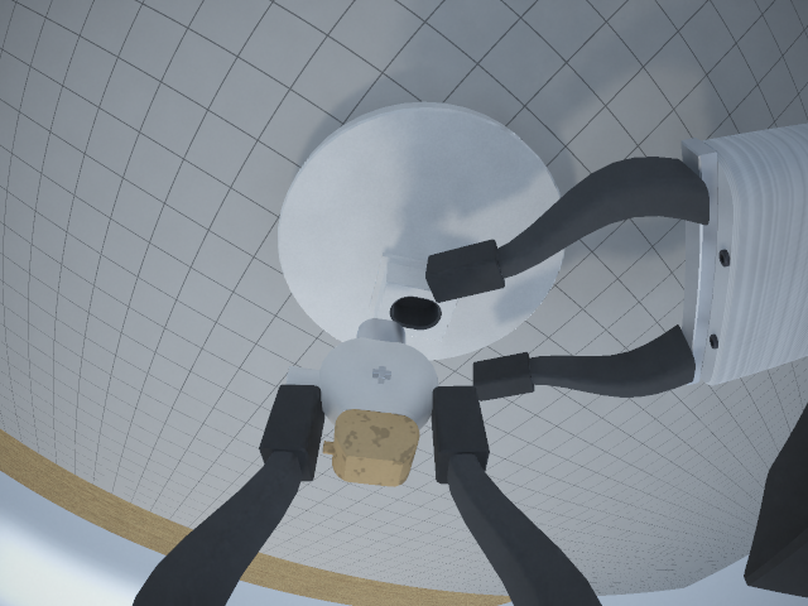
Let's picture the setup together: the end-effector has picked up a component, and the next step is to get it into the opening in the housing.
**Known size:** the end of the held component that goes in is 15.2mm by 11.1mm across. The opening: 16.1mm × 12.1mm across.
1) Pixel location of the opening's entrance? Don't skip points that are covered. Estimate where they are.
[415, 313]
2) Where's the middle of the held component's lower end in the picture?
[381, 333]
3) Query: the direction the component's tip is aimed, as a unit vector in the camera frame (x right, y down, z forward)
[-0.01, -0.49, 0.87]
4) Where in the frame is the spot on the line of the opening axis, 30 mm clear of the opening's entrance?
[420, 379]
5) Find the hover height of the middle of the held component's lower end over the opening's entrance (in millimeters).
12.5
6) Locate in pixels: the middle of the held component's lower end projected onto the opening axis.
[417, 338]
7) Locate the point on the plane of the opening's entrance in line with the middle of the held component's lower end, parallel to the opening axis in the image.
[382, 308]
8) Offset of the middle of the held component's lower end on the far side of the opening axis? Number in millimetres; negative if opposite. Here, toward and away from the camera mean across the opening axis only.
-2.4
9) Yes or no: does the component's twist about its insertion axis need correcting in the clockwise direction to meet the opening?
Yes
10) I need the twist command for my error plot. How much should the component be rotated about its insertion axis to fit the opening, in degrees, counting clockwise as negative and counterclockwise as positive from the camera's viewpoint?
-4.6°
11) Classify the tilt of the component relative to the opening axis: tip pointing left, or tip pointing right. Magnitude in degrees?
0.7° right
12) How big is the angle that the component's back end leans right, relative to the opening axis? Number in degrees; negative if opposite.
-0.7
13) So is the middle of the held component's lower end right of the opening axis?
No
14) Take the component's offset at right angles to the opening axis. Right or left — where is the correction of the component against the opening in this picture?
Right
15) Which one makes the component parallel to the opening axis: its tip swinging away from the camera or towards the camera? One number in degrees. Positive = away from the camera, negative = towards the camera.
-8.0
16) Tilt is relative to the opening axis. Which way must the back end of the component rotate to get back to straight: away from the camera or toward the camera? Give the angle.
Away from the camera, 8.0°
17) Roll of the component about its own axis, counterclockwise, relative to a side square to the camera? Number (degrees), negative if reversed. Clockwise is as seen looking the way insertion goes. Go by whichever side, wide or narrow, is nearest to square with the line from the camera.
-4.5
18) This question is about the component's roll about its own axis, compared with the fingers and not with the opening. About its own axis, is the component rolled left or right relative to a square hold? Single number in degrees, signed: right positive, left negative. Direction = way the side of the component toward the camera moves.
9.2
